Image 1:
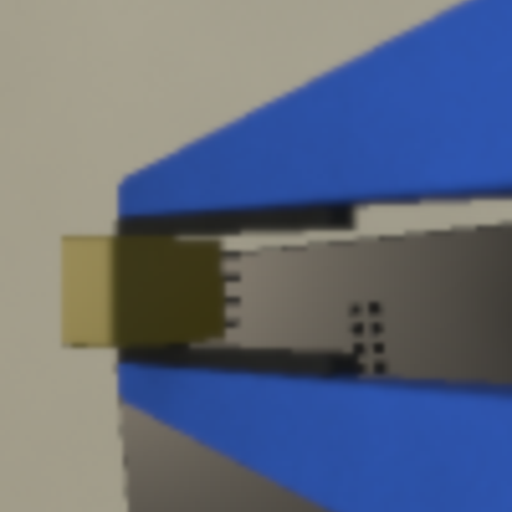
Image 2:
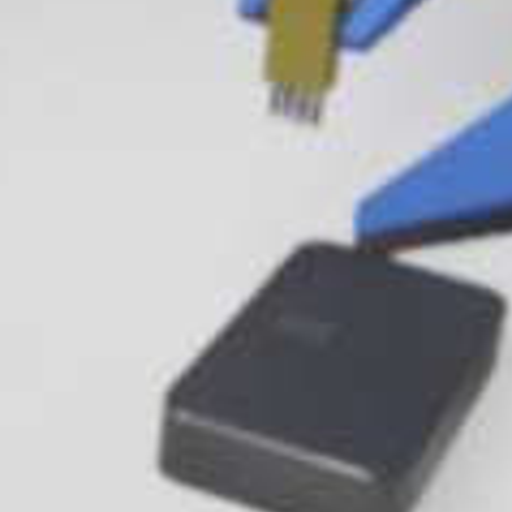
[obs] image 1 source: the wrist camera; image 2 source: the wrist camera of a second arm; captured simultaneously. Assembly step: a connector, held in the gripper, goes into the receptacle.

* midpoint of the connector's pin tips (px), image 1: (227,288)
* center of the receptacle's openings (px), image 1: (367,338)
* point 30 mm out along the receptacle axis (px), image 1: (268,346)
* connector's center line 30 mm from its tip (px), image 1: (94,291)
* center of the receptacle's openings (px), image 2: (304,328)
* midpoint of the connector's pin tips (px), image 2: (293,122)
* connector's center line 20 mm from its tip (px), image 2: (308,9)
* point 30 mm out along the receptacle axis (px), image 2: (327,173)
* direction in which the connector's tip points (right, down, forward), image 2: [-0.06, 0.83, 0.55]
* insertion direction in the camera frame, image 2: [-0.06, 0.83, 0.55]
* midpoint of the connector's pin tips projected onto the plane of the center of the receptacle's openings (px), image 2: (267,319)
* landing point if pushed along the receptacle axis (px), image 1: (357,286)
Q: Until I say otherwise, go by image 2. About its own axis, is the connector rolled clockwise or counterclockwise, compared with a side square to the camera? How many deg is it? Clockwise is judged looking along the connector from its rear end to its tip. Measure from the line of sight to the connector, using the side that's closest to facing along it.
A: Can't tell exactly from this view: somewhere between 46 degrees clockwise and 6 degrees clockwise. A closer look or another angle would help.
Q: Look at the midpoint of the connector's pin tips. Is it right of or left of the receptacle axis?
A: left
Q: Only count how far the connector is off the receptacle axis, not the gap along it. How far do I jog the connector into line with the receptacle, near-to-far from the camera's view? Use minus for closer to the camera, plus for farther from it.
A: -1.2 mm
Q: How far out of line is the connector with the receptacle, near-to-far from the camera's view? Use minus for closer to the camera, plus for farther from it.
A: +1.2 mm
